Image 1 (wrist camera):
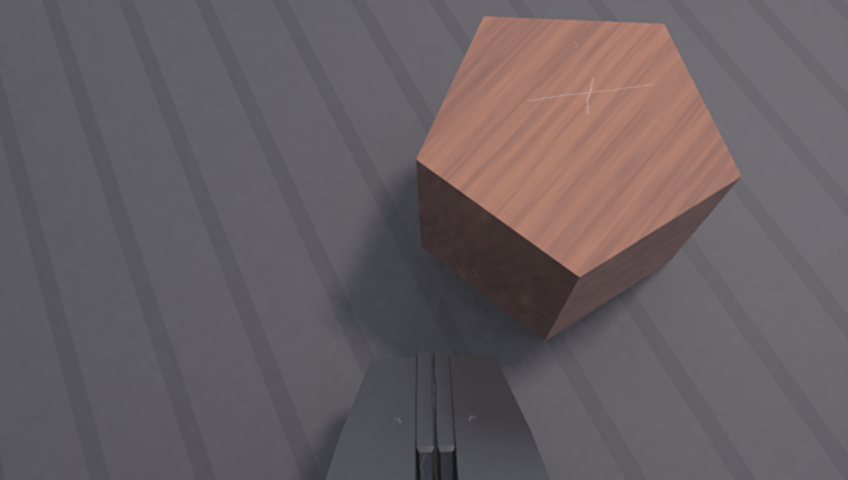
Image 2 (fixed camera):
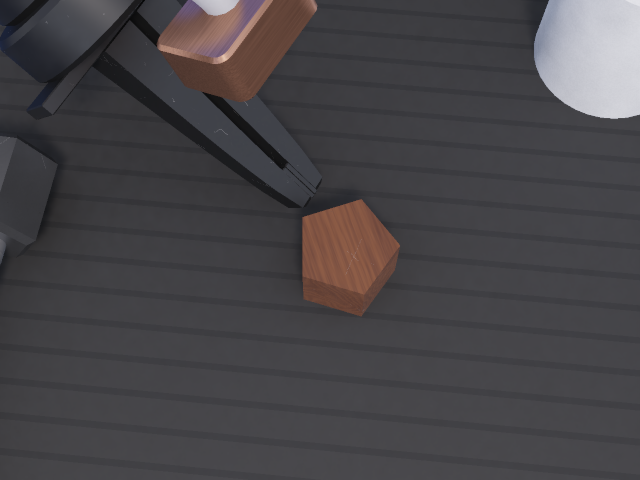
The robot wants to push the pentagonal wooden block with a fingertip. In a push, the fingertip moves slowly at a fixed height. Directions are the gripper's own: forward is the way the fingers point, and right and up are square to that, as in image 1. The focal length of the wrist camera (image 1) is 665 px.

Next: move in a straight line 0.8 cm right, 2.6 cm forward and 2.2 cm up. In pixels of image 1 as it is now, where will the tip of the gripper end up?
(472, 189)

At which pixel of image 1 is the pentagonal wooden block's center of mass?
(558, 176)

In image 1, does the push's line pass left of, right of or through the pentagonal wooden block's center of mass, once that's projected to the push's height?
Left of it

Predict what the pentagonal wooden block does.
It slides, and turns clockwise by about 20° (seen from above).
